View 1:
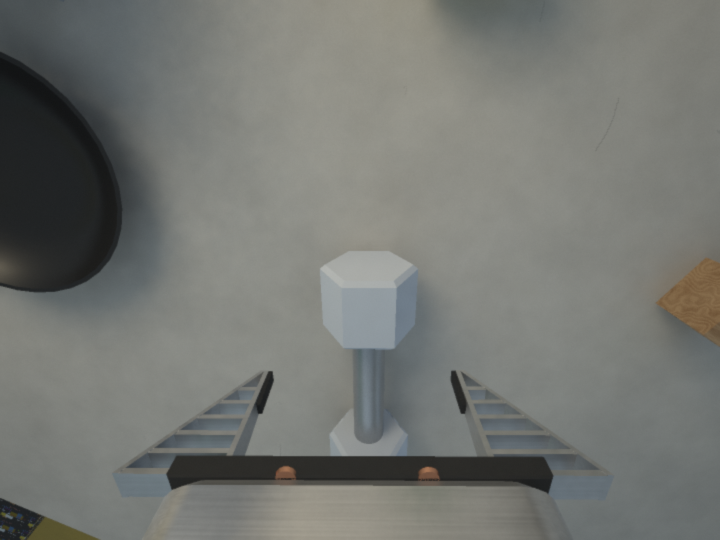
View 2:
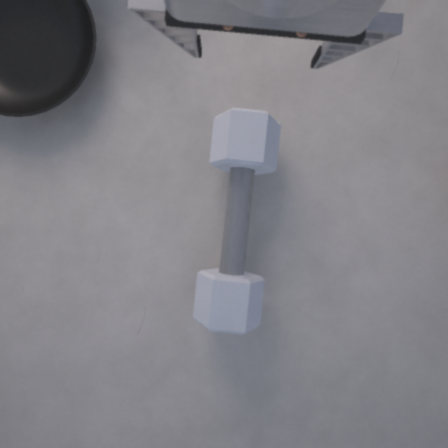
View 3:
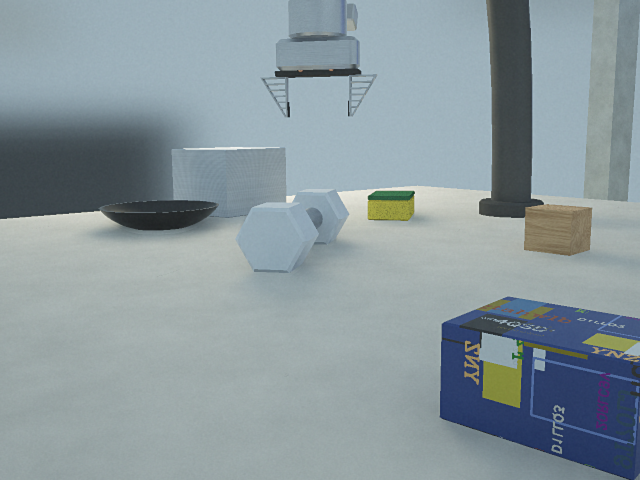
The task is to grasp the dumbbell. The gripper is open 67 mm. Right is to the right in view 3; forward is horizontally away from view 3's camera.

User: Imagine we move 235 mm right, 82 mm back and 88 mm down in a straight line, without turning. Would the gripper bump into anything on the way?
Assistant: No
